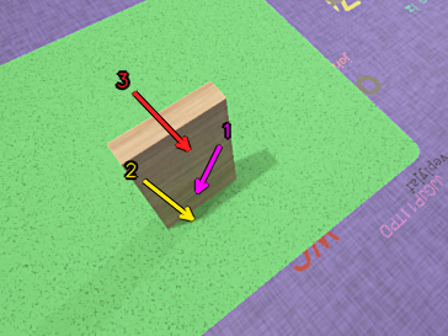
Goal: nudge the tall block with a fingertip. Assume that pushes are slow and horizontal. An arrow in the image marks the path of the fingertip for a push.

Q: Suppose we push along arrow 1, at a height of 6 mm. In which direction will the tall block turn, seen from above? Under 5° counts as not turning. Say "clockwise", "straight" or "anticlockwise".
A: clockwise
